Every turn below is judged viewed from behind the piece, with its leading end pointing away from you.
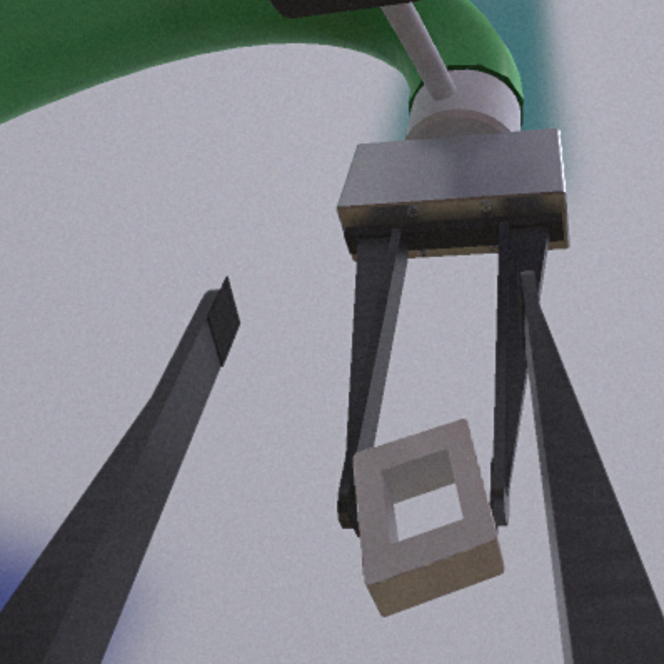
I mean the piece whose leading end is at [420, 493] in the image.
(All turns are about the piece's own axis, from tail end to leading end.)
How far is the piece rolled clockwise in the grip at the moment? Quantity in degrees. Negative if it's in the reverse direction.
17
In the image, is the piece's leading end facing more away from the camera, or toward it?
Toward
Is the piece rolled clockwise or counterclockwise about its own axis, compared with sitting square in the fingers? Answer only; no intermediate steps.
Clockwise
